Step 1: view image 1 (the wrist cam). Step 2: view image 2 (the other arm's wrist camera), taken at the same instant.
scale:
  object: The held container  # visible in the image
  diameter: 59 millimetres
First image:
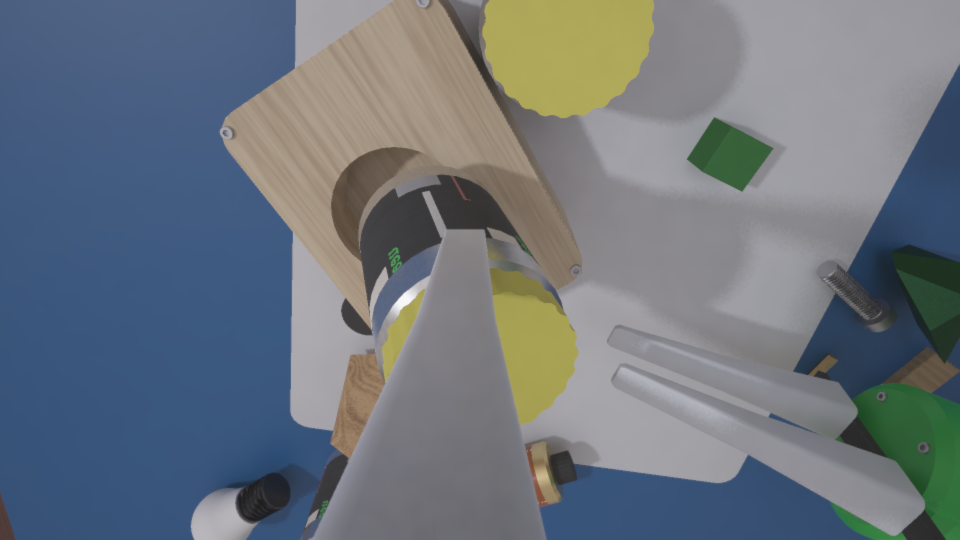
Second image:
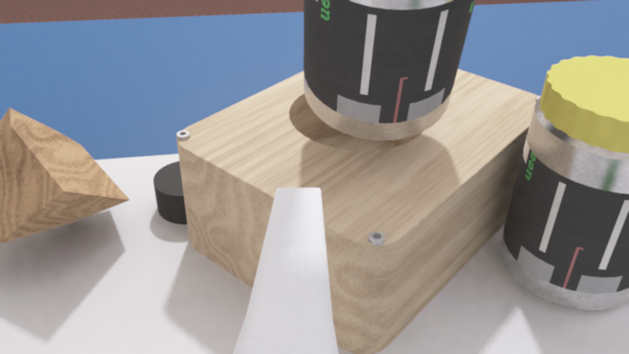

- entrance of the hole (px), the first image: (399, 214)
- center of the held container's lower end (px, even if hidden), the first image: (430, 231)
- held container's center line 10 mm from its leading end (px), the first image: (434, 242)
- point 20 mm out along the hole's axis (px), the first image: (392, 232)
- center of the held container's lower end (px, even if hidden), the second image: (376, 89)
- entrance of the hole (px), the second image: (357, 113)
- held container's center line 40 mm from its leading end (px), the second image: (386, 7)
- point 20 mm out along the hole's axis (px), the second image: (360, 72)
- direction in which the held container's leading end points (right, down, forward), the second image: [-0.02, 0.62, 0.78]
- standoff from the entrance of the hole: 19 mm
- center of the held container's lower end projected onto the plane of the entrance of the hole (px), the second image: (372, 131)
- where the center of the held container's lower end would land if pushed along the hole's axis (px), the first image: (434, 214)
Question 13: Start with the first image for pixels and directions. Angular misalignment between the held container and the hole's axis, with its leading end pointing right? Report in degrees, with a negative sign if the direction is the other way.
-17
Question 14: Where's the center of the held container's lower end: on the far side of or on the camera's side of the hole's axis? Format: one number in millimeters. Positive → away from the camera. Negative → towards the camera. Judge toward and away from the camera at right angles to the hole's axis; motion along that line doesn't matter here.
-6
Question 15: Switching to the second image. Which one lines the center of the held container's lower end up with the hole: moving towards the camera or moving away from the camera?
away
